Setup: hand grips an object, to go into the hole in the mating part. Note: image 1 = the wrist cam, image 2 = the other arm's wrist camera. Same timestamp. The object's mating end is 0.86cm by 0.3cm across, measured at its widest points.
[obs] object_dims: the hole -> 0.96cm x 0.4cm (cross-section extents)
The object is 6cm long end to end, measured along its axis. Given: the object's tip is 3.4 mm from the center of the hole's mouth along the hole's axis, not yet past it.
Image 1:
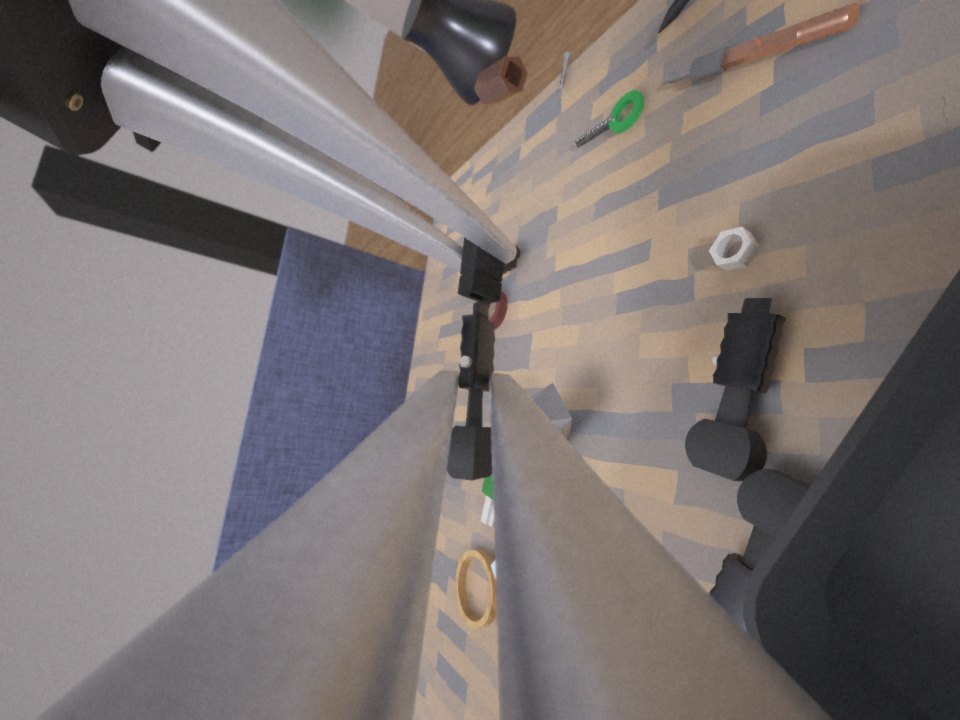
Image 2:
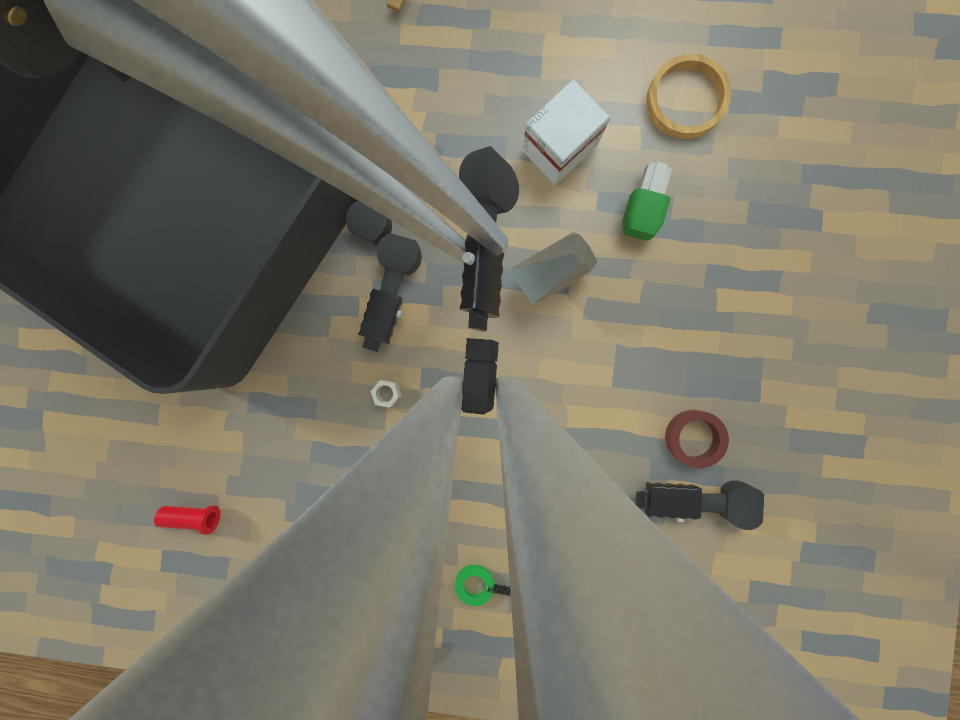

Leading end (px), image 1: (480, 305)
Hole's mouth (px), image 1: (479, 297)
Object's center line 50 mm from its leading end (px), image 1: (472, 447)
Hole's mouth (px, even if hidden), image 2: (483, 340)
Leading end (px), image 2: (478, 329)
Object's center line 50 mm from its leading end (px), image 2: (489, 186)
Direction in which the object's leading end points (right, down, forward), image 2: [-0.08, 0.99, -0.07]
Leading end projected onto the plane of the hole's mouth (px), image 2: (477, 340)
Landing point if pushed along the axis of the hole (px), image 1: (481, 296)
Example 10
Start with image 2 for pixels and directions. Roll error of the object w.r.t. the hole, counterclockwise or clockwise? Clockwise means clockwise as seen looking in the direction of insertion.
Clockwise
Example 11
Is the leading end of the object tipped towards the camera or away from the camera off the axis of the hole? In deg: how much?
Towards, 3°
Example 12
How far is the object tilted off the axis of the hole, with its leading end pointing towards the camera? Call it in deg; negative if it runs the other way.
3
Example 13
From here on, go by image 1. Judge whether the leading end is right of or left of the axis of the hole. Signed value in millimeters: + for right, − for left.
1
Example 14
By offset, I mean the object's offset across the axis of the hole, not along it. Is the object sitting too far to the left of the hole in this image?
No
